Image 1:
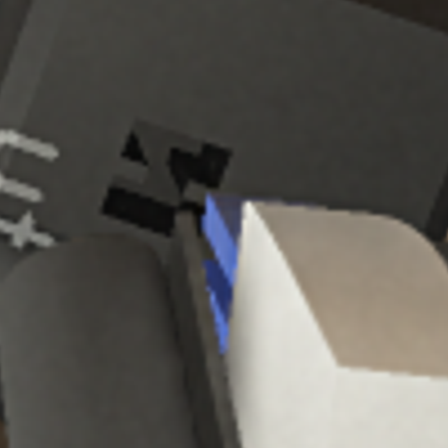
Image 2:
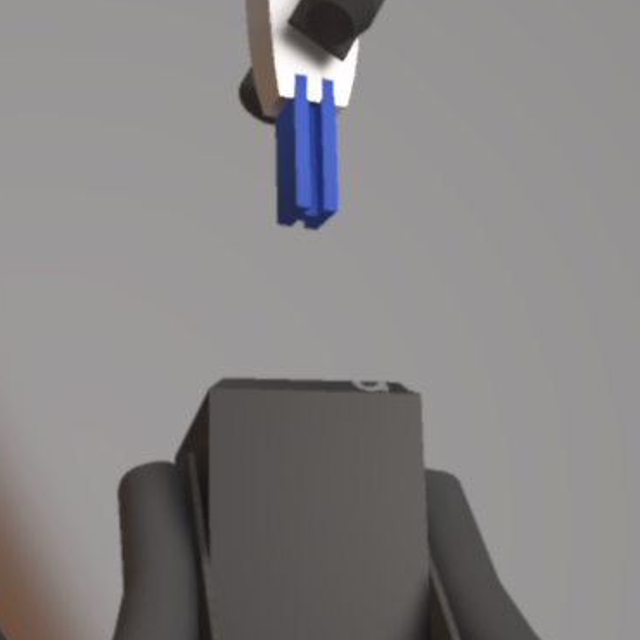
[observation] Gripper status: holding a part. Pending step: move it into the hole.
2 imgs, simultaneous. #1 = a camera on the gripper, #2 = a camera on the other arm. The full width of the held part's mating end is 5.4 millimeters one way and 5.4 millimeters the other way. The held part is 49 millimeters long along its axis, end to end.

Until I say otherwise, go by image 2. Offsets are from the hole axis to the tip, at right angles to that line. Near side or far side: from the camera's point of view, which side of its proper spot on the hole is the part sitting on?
Far side
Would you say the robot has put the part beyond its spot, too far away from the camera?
Yes
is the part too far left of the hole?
yes
